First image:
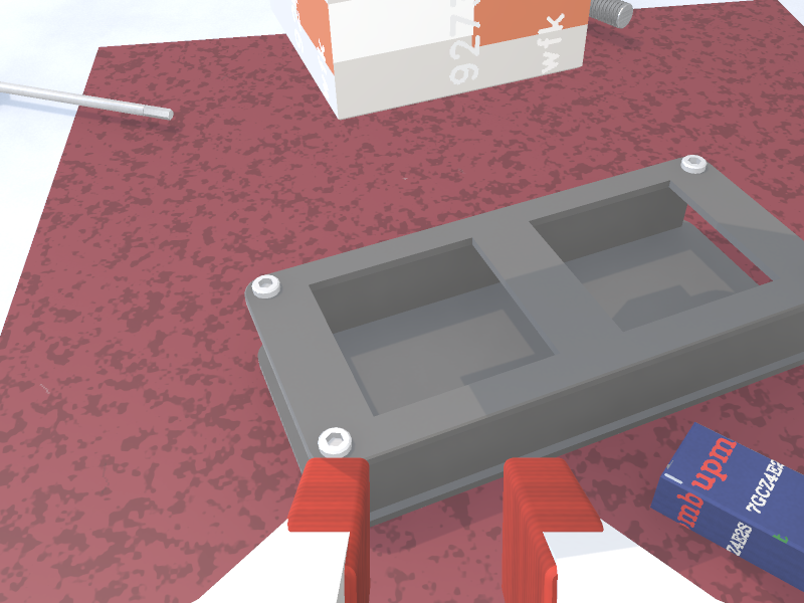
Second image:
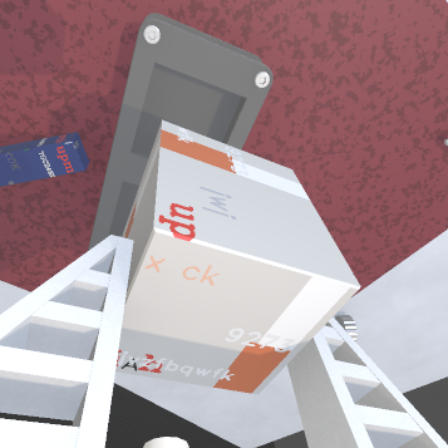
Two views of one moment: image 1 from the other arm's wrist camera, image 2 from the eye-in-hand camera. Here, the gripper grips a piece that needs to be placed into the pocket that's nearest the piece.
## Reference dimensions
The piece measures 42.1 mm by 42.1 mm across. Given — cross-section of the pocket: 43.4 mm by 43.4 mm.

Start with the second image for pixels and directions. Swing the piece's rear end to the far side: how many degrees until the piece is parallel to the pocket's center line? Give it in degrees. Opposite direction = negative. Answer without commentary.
0
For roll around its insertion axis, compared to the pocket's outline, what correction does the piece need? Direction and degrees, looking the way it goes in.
Counterclockwise 2°
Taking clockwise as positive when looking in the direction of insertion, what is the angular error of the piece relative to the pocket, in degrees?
2°
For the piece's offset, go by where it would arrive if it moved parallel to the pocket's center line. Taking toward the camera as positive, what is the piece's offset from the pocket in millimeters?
-1.4 mm
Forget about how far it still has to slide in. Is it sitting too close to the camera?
No
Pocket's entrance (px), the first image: (428, 317)
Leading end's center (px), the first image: (416, 38)
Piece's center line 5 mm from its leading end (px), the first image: (416, 10)
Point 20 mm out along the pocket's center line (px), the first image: (427, 250)
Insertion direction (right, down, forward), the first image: [0.03, 0.72, 0.69]
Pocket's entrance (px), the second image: (186, 127)
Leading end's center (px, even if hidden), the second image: (203, 203)
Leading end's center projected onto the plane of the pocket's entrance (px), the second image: (194, 129)
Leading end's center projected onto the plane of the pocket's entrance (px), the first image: (420, 307)
